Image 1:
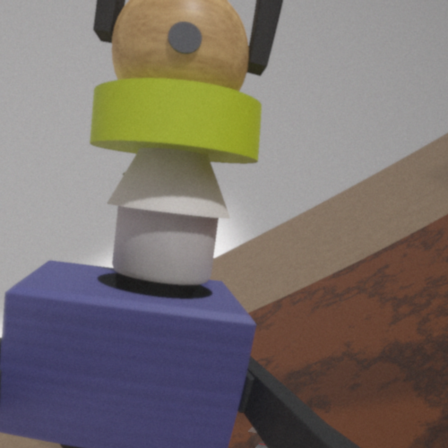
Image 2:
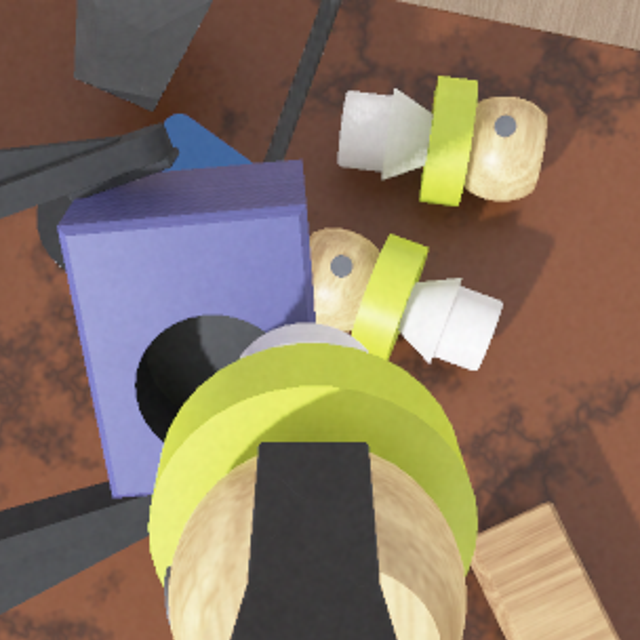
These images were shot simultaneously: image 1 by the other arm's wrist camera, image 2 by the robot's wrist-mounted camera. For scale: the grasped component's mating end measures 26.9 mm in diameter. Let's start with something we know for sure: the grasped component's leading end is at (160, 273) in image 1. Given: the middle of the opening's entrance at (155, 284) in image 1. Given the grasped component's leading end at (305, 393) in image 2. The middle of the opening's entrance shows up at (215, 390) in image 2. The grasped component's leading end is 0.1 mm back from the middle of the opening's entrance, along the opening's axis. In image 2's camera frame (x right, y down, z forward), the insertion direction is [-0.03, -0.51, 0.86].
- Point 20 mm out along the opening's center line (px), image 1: (164, 199)
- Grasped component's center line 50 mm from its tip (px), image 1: (178, 86)
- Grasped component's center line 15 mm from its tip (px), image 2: (307, 432)
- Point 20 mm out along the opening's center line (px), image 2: (209, 443)
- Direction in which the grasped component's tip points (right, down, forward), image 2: [-0.03, -0.51, 0.86]
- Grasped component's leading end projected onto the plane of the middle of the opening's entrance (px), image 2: (305, 393)
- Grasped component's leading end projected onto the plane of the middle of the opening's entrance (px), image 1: (160, 274)
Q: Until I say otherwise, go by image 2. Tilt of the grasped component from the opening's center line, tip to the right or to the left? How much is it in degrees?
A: 0 degrees
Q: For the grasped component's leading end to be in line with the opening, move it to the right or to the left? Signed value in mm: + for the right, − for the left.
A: -15.6
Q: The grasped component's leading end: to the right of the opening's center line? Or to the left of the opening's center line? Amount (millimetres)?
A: Right, 15.6 mm
